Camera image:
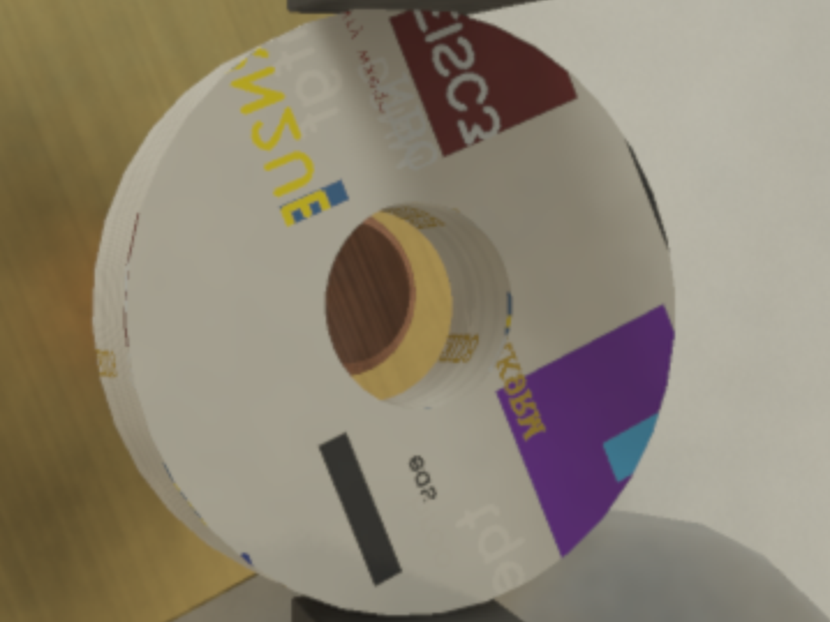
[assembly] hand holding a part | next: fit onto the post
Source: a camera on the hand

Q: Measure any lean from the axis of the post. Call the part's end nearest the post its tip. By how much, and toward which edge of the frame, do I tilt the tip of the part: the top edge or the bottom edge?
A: 2° toward the bottom edge
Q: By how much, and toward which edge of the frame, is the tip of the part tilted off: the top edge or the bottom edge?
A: 2° toward the top edge
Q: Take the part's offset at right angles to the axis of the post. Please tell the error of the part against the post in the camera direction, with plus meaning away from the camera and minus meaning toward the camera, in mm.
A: -1.9 mm
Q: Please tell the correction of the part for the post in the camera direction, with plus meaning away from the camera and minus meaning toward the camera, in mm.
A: +1.9 mm
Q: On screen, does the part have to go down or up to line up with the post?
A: Up
